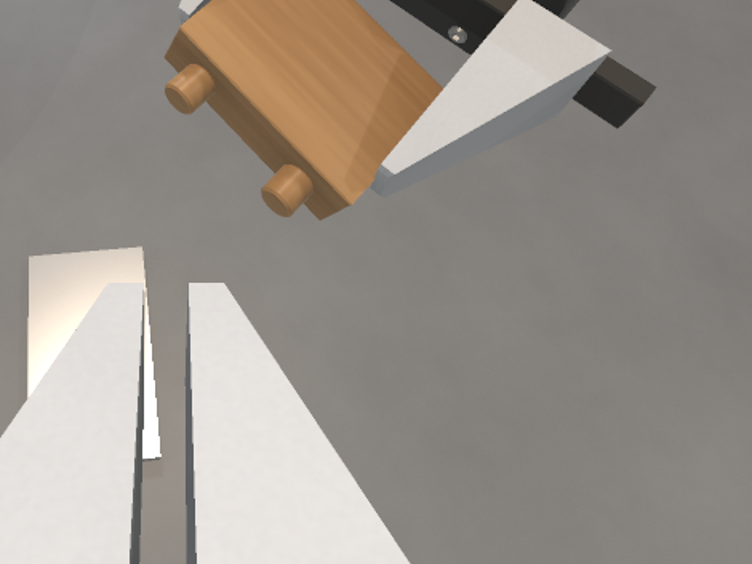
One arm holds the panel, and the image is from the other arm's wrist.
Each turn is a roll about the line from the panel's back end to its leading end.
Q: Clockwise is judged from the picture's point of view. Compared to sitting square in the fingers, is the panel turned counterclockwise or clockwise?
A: clockwise
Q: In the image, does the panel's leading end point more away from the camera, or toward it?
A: toward
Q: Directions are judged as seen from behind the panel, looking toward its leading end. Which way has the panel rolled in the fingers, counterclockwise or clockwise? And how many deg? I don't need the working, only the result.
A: counterclockwise, 16°
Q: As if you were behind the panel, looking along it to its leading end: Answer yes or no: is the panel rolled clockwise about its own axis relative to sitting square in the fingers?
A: no
